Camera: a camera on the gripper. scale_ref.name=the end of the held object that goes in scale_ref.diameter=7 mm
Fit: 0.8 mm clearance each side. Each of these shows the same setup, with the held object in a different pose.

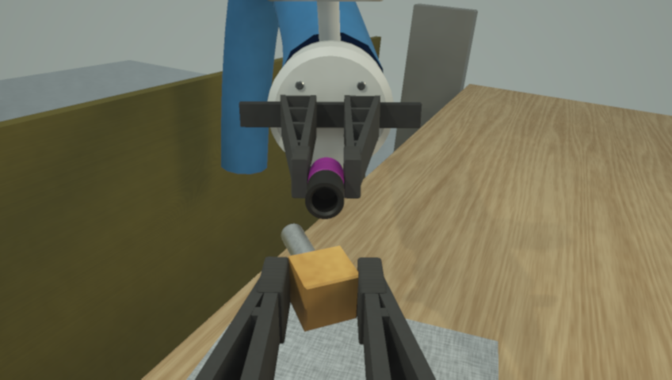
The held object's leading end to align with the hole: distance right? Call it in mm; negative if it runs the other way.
+9.0
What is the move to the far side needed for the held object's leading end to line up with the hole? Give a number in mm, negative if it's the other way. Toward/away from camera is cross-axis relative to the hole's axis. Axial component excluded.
-6.4
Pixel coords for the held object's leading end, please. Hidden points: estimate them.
(291, 232)
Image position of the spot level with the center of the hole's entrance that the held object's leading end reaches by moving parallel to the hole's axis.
(294, 215)

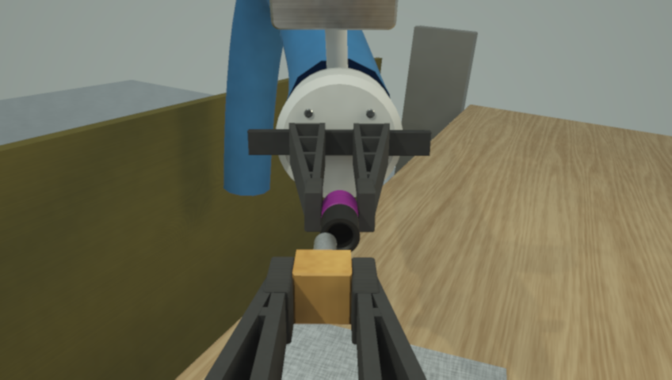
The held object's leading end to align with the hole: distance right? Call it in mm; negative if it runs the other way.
+4.5
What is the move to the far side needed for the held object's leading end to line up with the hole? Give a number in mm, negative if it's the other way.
-0.3
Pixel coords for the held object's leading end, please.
(325, 242)
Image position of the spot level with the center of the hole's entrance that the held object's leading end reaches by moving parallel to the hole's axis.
(325, 237)

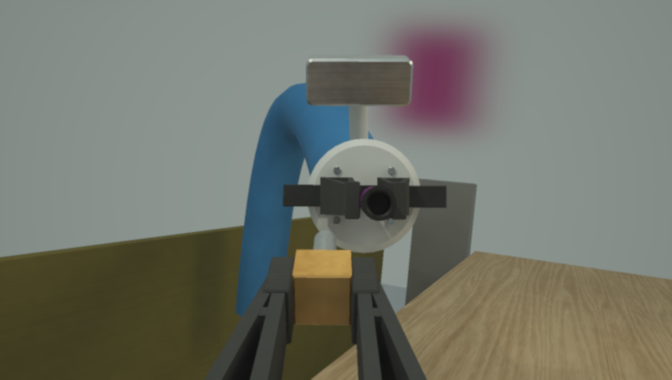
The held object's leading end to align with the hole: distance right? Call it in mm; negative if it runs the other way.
+19.0
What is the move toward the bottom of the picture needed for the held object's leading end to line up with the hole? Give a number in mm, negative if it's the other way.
-10.3
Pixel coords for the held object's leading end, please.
(325, 239)
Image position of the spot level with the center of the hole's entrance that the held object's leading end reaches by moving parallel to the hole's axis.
(328, 231)

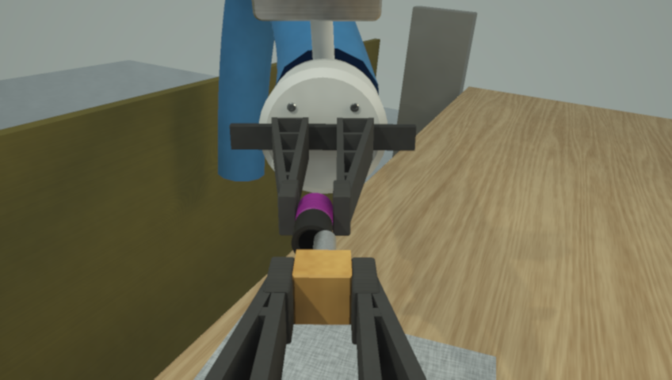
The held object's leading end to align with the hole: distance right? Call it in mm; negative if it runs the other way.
-4.1
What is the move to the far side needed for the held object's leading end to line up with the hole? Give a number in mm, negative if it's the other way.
+2.0
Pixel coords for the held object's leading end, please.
(325, 240)
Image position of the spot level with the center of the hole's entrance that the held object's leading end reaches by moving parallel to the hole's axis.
(325, 239)

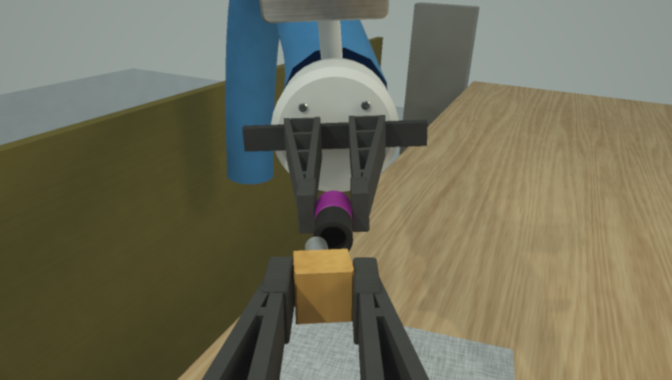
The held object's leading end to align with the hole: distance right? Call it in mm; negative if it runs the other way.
+5.2
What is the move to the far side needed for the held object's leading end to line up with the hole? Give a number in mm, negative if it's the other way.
-0.9
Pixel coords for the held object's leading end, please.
(316, 246)
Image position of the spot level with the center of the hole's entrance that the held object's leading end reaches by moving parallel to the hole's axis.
(316, 242)

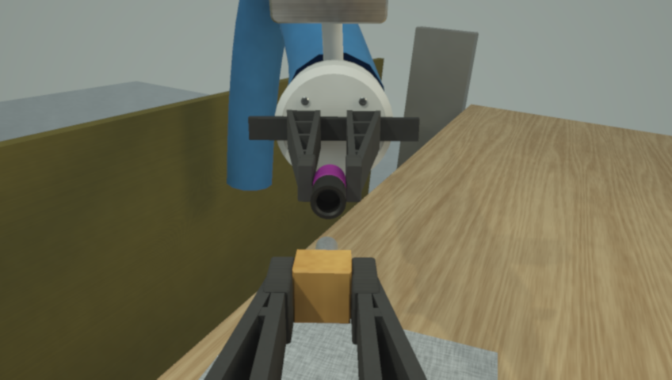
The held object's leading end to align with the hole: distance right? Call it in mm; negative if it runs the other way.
-0.6
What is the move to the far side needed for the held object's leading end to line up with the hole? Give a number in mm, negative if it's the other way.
-5.2
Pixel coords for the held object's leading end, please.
(326, 246)
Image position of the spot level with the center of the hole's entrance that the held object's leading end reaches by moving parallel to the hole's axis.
(328, 216)

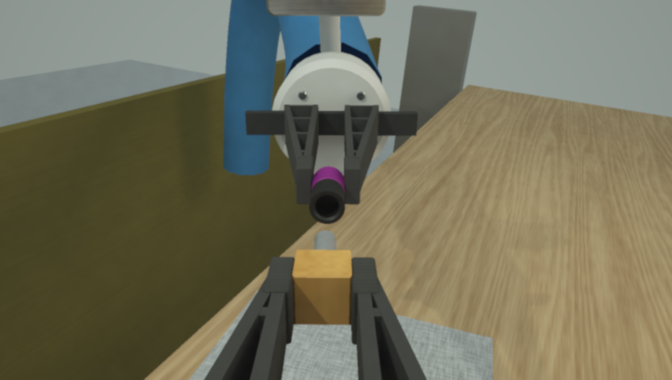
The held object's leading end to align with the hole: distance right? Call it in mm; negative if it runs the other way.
0.0
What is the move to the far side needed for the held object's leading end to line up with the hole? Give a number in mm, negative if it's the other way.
0.0
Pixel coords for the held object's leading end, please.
(325, 239)
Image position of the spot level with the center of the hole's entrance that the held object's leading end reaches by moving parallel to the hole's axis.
(327, 207)

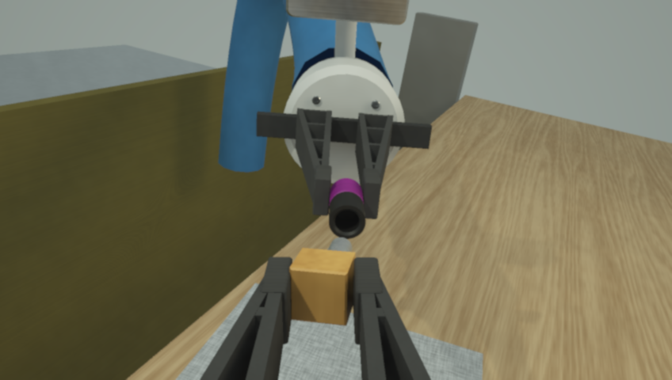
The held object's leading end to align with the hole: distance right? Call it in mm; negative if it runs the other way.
+2.1
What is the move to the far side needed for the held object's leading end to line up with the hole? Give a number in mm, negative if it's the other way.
+0.3
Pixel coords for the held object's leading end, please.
(341, 247)
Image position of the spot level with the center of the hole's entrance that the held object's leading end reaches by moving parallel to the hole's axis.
(341, 221)
